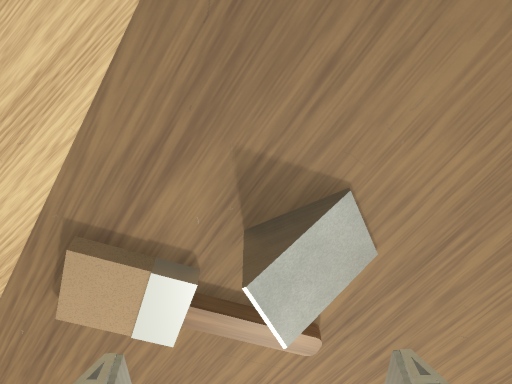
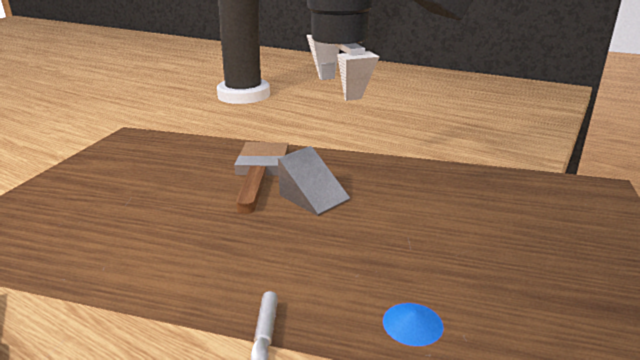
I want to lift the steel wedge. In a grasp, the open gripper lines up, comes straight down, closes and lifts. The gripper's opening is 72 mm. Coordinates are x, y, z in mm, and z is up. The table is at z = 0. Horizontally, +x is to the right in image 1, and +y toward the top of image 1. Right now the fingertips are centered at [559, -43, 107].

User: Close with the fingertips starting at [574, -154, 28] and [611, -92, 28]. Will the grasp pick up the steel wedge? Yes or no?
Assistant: No
